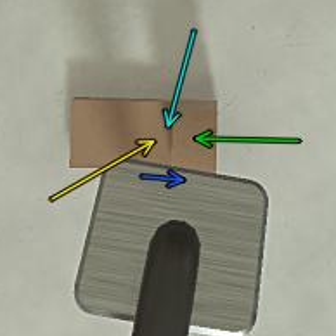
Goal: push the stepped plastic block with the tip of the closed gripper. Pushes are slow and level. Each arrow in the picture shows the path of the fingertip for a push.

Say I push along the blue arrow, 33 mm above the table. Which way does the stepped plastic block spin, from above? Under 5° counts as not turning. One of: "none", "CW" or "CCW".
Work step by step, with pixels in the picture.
The push goes from (141, 176) to (182, 180).
In the picture, it goes mostly right.
The center of mass is at (164, 136). Projected to the push's height, it's at (161, 144).
The push's line passes below the center of mass.
Pushing right, below the center of mass, turns it counterclockwise.
Answer: CCW
